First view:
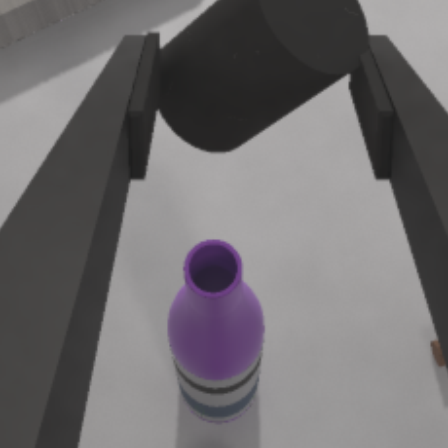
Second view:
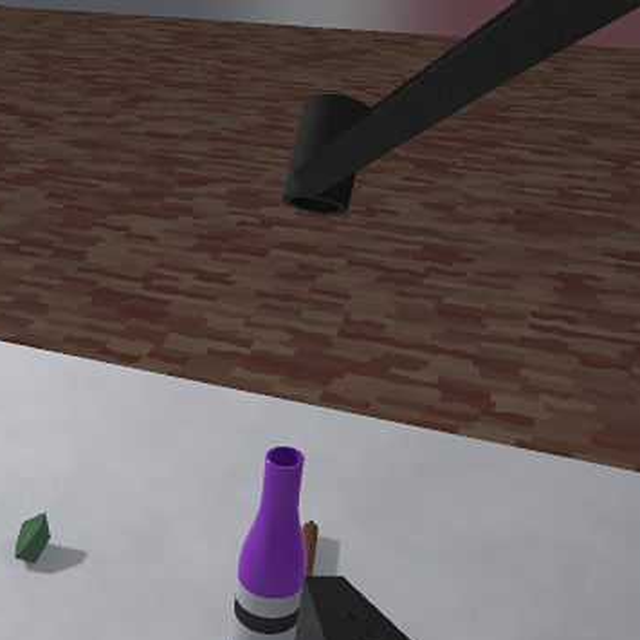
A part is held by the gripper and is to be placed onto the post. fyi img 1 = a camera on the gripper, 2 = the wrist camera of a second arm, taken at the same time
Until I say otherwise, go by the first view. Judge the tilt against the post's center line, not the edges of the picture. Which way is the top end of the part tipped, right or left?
It's tipped right.
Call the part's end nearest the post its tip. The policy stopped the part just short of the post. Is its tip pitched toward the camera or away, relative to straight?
Its tip is pitched toward the camera.
